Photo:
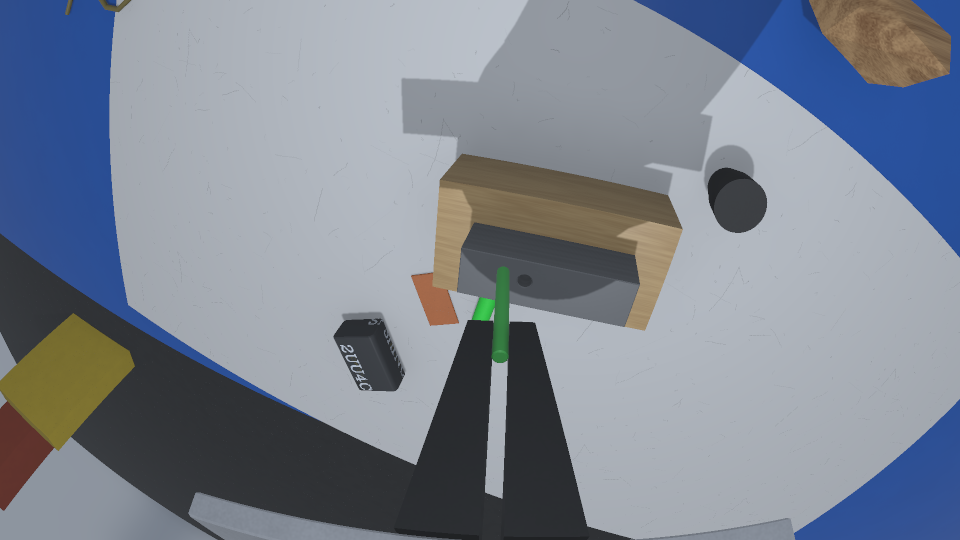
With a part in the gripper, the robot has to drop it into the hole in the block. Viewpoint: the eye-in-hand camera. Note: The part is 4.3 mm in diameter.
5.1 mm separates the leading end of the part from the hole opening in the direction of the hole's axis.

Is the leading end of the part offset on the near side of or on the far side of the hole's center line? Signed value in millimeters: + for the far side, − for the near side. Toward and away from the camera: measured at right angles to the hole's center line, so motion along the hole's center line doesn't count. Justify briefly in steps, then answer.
Tip at (503, 271), hole at (524, 281)
Gap along the axis ≈ 5.1 mm
Pushed straight in, it lands at (505, 264)
Its miss has a component of 11.6 px to the near side
Scale that way ≈ 2.4 px/mm
Offset = 11.6 / 2.4 = 4.8 mm
Final answer: -4.8
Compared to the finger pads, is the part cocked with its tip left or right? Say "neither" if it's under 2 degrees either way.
neither
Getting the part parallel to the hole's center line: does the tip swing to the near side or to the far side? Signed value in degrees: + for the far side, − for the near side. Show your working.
Tip at (503, 271)
30 mm back along its center line: (501, 321)
If it were straight, that would be at (486, 325)
The difference has a component of 6.7 px to the near side
At about 2.72 px/mm, that's 6.7 / 2.72 = 2.5 mm
Its tail end leans asin(2.5 / 30) = 5° that way, so its tip points to the far side
Final answer: -5
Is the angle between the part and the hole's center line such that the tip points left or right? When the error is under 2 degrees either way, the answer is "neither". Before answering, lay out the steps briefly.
Tip at (503, 271)
30 mm back along its center line: (501, 321)
If it were straight, that would be at (486, 325)
The difference has a component of 13.9 px right
At about 3.51 px/mm, that's 13.9 / 3.51 = 4.0 mm
Its tail end leans asin(4.0 / 30) = 8° that way, so its tip points left
Final answer: Left
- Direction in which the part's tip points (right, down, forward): [0.06, -0.47, 0.88]
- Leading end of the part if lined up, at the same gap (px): (522, 289)
